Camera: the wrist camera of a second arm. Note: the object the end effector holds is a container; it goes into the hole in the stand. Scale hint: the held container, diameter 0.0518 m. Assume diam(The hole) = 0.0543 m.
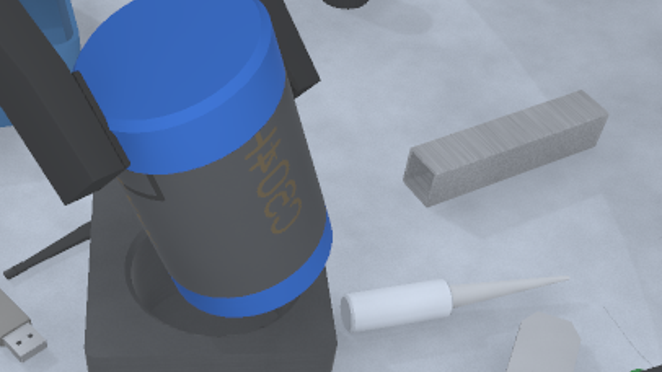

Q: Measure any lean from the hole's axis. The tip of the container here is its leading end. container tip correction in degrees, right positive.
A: -18

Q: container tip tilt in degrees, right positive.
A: 18

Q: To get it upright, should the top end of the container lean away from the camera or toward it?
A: away

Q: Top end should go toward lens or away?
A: away

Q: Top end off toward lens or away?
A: toward

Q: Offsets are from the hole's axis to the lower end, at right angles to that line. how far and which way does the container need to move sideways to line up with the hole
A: 11 mm left

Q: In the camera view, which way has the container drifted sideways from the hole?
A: To the right
